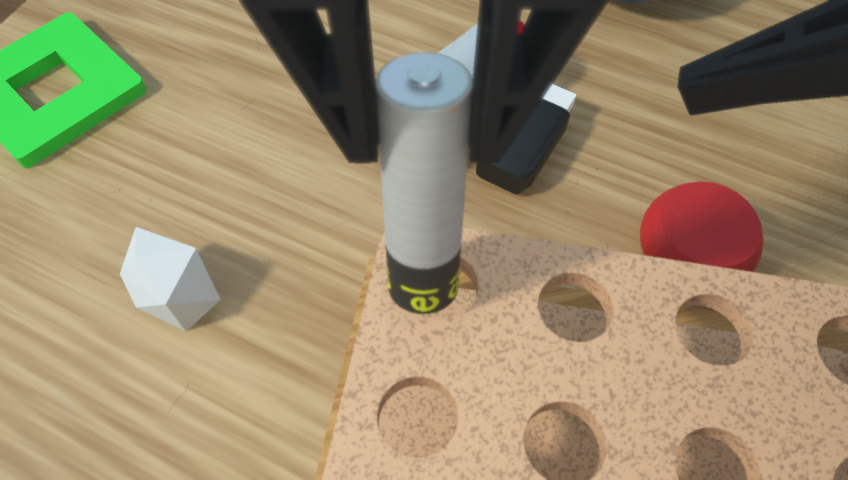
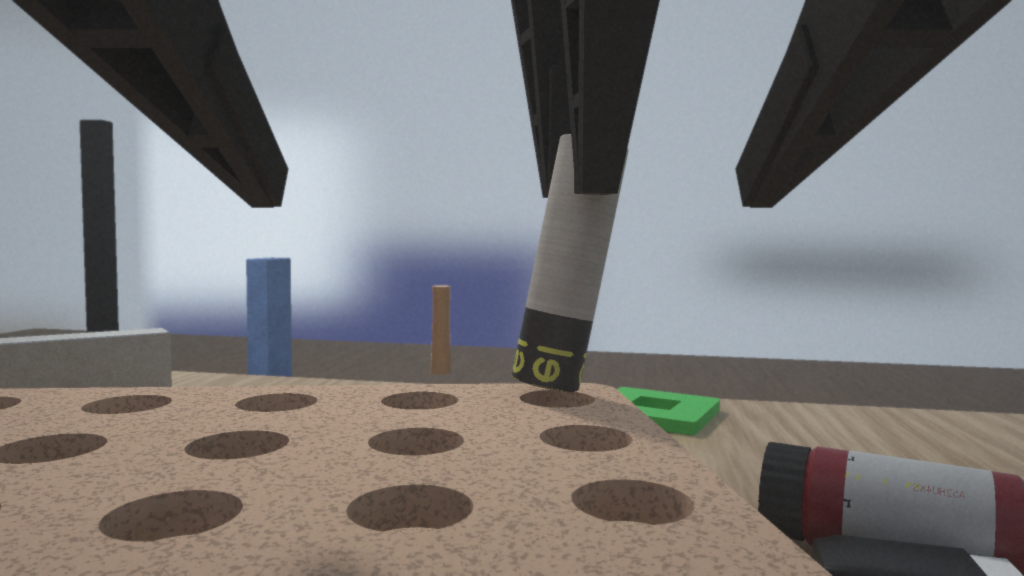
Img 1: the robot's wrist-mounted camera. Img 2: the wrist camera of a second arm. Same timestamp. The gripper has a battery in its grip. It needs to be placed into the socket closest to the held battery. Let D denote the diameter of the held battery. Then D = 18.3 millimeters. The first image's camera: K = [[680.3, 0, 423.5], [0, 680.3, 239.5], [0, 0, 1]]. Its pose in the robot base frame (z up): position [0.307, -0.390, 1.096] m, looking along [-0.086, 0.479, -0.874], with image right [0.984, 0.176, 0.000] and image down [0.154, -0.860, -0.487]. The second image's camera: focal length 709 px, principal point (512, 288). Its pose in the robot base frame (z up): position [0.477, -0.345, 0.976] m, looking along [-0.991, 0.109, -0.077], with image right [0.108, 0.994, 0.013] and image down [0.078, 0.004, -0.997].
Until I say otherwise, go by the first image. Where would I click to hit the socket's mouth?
(441, 284)
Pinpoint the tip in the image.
(423, 286)
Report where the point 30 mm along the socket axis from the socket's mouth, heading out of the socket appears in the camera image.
(444, 228)
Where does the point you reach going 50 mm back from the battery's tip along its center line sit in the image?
(423, 140)
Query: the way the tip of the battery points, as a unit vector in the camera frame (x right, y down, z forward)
[0.00, 0.65, 0.76]
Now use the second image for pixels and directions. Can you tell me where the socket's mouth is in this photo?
(557, 398)
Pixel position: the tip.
(544, 383)
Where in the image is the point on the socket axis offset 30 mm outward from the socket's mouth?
(559, 283)
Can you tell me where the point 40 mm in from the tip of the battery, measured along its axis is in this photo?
(575, 235)
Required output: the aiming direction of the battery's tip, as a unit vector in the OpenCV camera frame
[-0.20, 0.98, 0.02]
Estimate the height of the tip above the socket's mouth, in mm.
2.9 mm
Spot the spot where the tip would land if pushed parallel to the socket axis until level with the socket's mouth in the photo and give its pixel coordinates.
(544, 394)
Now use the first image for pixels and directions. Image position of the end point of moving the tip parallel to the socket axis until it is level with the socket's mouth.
(423, 290)
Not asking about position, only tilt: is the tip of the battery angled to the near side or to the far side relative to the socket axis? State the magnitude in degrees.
near side, 11°
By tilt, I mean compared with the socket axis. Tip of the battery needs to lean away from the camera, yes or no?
Yes
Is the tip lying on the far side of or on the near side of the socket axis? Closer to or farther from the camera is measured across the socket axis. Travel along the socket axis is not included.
near side
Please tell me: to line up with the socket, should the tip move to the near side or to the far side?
far side
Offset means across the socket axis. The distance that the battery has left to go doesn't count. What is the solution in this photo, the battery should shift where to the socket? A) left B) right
B
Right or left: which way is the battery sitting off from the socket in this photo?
left
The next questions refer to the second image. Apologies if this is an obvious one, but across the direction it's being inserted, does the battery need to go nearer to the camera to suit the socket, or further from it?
nearer
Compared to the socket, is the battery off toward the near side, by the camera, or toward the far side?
Toward the far side, 4.0 mm.
